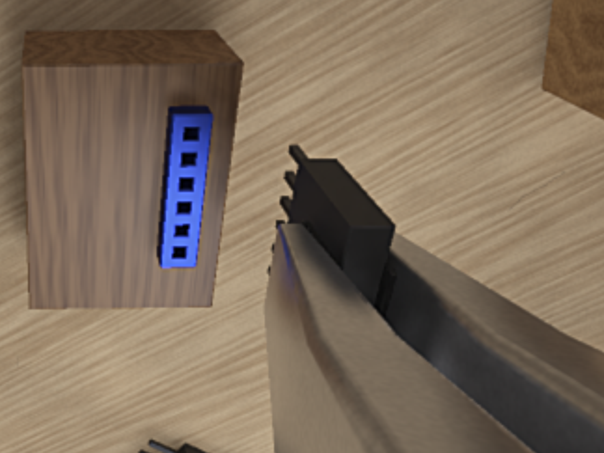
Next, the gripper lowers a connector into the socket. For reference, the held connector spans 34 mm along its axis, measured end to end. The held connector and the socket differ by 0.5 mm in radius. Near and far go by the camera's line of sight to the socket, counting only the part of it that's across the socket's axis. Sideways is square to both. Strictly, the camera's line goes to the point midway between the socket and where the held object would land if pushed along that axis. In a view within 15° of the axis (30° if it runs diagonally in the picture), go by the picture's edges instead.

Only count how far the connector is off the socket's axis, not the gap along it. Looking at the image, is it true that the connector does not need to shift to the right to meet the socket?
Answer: Yes
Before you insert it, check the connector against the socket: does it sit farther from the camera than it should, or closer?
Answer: Farther
